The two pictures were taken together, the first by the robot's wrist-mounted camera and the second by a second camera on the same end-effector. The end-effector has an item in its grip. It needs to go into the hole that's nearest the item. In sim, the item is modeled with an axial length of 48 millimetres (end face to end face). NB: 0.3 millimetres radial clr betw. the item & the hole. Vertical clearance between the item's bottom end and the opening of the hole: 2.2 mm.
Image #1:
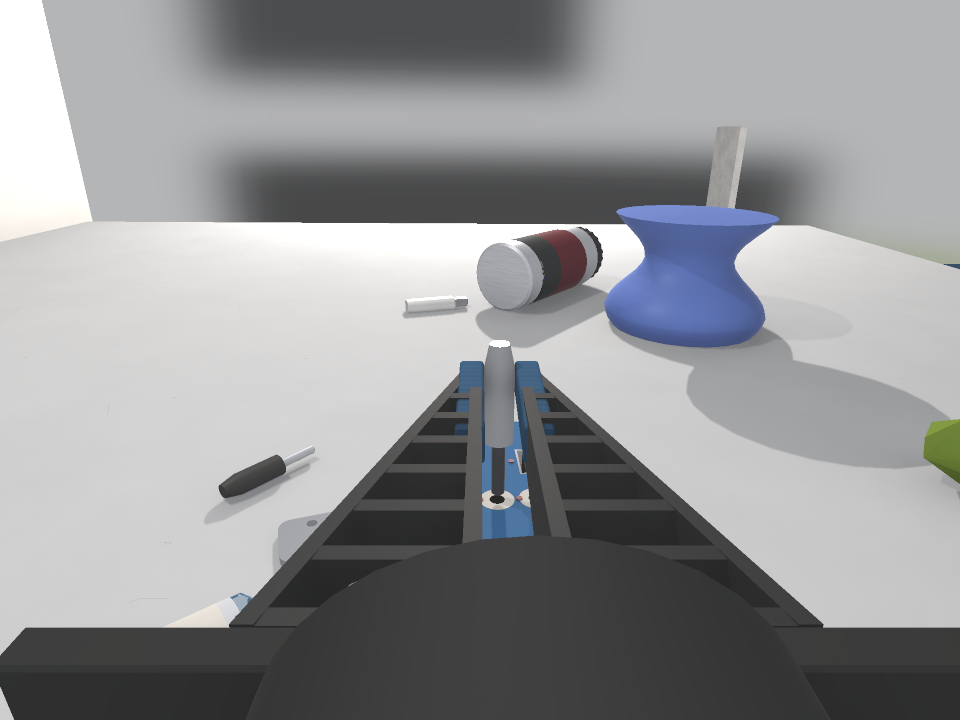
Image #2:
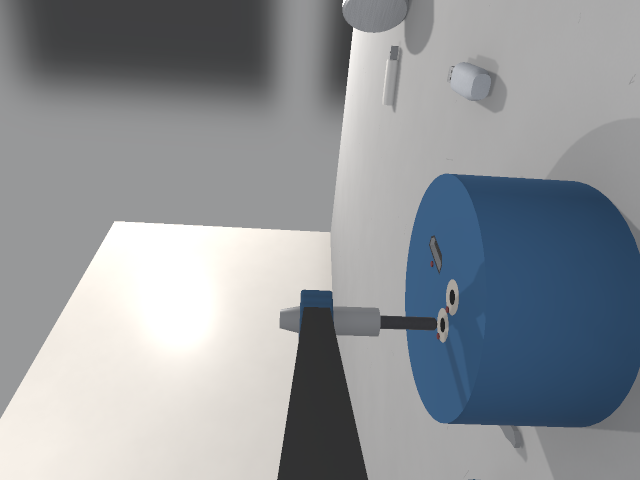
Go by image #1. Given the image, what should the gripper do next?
It's lined up and straight, so guide it straight in.
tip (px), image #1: (497, 493)
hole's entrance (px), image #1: (497, 499)
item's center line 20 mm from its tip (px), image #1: (498, 434)
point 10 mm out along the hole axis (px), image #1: (497, 470)
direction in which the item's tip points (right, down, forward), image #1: [0.00, 0.93, 0.37]
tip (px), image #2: (435, 323)
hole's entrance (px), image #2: (442, 325)
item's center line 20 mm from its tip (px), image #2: (371, 321)
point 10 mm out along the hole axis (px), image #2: (410, 323)
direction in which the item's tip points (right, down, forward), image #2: [1.00, 0.04, 0.05]
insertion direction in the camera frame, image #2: [1.00, 0.05, 0.05]
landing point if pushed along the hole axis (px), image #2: (442, 324)
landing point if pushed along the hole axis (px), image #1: (497, 499)
